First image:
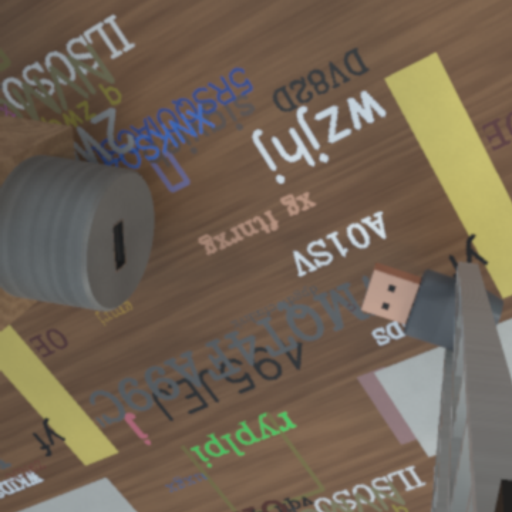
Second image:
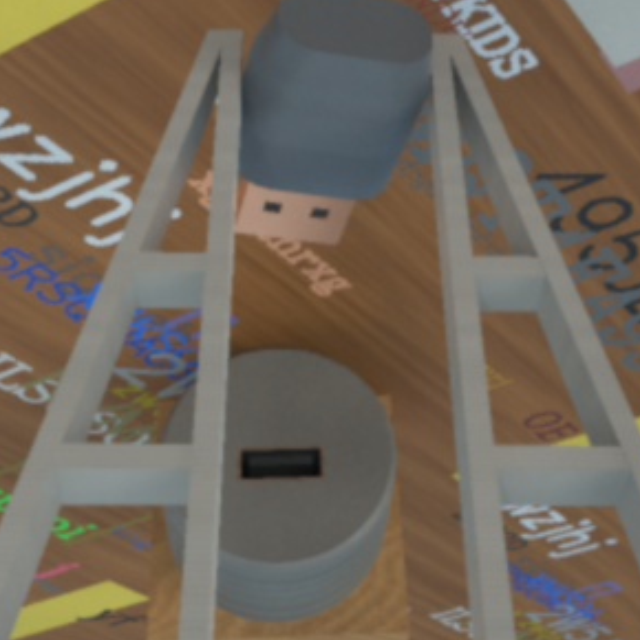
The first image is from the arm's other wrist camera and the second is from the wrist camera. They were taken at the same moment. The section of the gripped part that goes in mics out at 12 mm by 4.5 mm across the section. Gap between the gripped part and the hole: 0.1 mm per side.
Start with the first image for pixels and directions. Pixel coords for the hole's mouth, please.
[119, 245]

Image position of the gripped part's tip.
[368, 286]

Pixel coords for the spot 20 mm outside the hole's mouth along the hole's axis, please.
[198, 258]

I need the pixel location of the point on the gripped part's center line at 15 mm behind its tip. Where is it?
[425, 304]

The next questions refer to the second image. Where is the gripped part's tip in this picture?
[285, 223]

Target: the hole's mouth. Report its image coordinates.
[281, 463]

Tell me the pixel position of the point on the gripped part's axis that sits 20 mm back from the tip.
[325, 111]

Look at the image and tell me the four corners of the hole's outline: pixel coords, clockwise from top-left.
[240, 450], [320, 447], [322, 477], [240, 479]

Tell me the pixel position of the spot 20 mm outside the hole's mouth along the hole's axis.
[282, 401]

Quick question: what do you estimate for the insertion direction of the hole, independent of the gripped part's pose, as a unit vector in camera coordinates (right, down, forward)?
[-0.05, 0.65, 0.76]

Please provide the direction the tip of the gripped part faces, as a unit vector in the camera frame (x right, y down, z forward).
[-0.24, 0.65, 0.72]

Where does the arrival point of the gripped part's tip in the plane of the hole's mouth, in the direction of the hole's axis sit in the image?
[280, 463]

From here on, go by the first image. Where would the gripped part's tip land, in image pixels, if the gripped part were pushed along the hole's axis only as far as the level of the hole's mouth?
[119, 245]

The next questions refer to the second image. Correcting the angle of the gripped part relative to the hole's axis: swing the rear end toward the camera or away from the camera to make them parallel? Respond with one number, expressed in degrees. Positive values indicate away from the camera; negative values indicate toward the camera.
-1

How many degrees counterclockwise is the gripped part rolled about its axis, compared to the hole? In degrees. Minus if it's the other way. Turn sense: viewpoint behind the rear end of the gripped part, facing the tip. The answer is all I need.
-2

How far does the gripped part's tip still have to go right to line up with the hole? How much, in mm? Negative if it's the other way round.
0
